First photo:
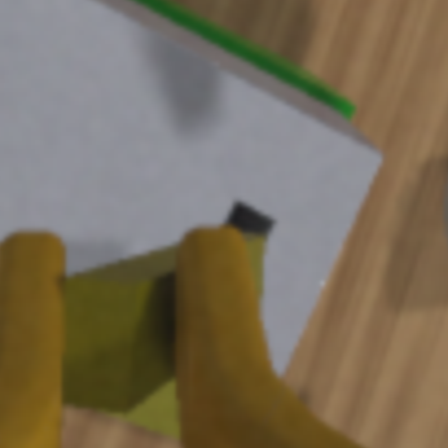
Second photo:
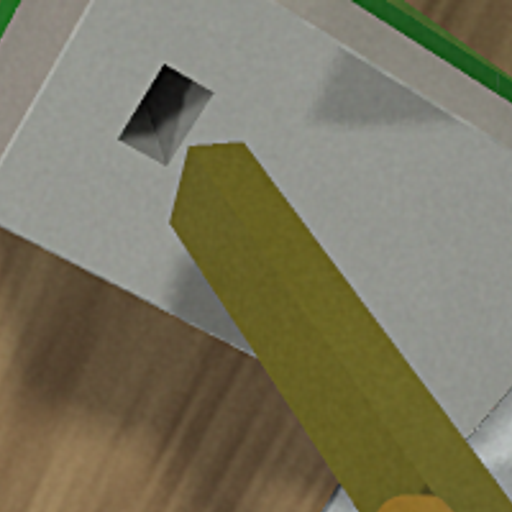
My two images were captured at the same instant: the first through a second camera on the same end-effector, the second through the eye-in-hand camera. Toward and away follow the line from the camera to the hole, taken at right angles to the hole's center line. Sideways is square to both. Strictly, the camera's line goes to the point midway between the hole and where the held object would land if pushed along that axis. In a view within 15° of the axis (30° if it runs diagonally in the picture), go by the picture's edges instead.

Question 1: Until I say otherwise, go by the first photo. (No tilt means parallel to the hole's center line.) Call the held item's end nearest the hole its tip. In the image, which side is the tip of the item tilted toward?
Right
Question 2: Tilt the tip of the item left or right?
Left
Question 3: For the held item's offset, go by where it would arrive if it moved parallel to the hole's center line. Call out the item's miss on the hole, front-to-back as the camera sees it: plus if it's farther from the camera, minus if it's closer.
-1.5 mm
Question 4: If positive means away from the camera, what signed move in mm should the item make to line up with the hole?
+1.5 mm
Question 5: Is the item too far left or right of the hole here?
left
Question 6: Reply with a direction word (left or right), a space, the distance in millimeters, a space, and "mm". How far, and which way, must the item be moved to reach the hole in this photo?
right 1.4 mm
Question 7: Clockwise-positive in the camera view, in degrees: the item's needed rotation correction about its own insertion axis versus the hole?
24°
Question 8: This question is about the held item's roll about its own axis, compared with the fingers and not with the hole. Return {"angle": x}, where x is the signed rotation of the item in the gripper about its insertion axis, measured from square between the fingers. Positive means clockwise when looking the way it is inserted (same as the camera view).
{"angle": 6}
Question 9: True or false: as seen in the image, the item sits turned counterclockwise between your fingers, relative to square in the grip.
False
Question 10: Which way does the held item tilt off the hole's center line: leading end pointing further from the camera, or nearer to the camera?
Further
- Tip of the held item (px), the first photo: (240, 270)
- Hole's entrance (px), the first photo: (241, 241)
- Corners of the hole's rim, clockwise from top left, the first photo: (236, 199), (276, 220), (246, 283), (205, 262)
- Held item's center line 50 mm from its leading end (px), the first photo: (133, 324)
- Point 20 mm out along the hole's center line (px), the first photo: (262, 293)
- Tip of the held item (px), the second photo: (205, 182)
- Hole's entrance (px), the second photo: (165, 116)
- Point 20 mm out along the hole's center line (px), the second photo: (195, 199)
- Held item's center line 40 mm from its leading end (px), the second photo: (418, 487)
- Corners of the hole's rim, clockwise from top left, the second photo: (164, 63), (214, 92), (166, 166), (117, 139)
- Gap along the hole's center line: 14.4 mm
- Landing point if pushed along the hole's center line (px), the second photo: (183, 124)
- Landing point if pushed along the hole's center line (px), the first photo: (226, 235)
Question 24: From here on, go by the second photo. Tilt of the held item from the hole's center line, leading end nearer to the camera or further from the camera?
Nearer
